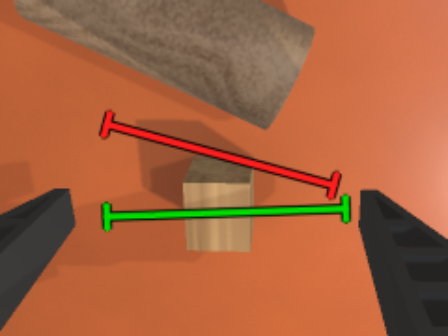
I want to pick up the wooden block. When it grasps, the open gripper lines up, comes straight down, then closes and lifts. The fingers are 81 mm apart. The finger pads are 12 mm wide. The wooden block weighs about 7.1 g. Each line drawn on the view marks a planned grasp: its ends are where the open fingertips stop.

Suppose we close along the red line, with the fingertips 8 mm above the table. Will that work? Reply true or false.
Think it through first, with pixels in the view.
Open fingertips: (107, 124) and (333, 185)
Way in: clear.
The fingers overlap it by 13 mm from their tips.
They meet a corner or a slope.
That's too steep for friction to hold.
Answer: false
